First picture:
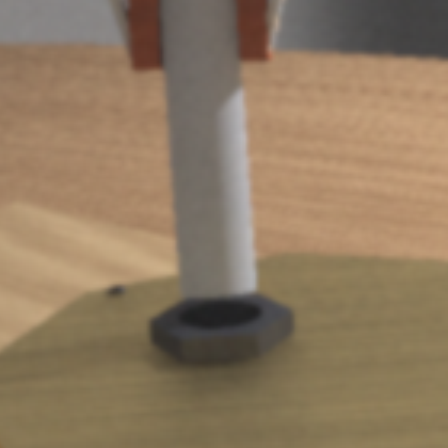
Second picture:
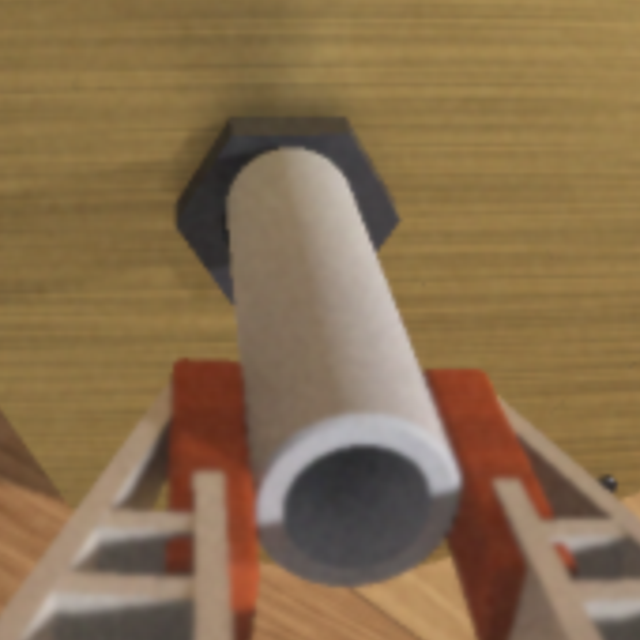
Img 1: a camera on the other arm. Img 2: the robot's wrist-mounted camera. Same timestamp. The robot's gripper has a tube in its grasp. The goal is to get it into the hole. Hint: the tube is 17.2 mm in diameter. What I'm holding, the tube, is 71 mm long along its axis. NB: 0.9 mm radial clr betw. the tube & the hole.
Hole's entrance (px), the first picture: [220, 314]
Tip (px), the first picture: [218, 292]
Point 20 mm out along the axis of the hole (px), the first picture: [213, 227]
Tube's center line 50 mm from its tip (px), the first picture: [202, 68]
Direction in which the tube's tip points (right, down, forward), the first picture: [0.05, 0.97, 0.22]
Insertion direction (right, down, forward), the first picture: [0.02, 0.92, 0.40]
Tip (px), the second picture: [289, 208]
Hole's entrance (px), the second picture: [288, 222]
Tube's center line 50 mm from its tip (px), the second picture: [330, 383]
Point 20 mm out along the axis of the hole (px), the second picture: [301, 305]
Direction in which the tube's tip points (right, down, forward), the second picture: [0.00, -0.38, 0.92]
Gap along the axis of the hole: 4 mm
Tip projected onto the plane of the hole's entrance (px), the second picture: [287, 194]
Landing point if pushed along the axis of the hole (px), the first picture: [219, 307]
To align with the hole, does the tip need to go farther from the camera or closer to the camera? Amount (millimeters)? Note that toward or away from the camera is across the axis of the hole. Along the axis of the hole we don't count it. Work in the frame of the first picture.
Closer, 5 mm
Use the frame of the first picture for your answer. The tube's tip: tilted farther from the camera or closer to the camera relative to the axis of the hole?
Closer
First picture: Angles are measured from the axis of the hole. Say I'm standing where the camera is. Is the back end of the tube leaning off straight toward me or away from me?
Away
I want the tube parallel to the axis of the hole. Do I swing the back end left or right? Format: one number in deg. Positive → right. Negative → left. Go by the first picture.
0
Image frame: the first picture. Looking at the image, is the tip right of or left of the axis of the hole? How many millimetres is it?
0 mm
